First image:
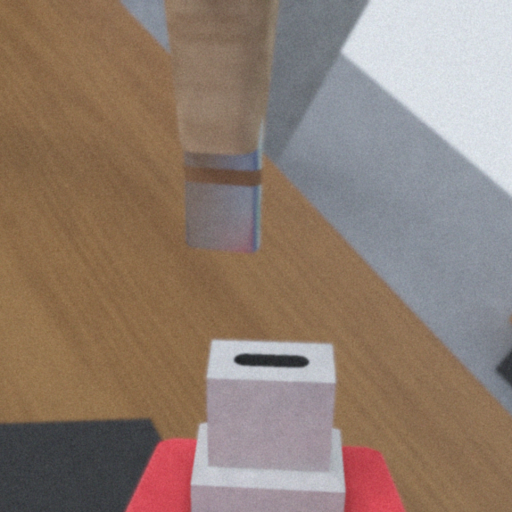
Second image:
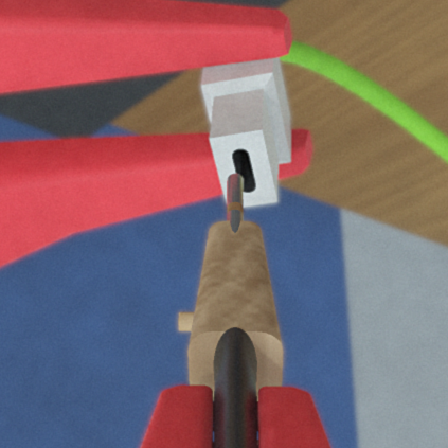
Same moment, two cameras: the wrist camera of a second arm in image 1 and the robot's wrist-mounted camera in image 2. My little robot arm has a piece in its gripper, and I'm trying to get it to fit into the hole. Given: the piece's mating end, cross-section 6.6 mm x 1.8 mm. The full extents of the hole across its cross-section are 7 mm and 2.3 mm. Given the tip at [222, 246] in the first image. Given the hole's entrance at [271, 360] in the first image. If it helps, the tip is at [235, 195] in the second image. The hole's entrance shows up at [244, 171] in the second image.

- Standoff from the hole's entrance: 11.3 mm
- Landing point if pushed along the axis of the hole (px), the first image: [222, 358]
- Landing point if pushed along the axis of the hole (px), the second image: [238, 141]
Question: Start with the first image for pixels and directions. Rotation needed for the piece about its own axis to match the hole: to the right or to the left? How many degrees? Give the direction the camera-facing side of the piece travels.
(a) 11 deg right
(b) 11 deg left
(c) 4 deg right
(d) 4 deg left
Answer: a
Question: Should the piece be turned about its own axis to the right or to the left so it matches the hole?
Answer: Right
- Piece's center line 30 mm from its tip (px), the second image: [235, 381]
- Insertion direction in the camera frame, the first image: [0.02, 0.87, 0.49]
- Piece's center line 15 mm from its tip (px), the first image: [222, 68]
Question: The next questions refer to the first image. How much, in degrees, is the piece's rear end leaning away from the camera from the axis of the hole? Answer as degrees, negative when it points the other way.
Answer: 2
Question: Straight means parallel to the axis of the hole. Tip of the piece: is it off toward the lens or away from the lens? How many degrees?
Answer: Toward the lens, 2°
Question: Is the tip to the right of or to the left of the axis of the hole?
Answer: Left
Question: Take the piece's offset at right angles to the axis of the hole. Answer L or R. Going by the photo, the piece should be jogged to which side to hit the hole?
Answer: R
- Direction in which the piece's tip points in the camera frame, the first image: [0.02, 0.89, 0.45]
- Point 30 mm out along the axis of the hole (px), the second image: [235, 334]
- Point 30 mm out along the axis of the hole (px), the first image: [281, 20]
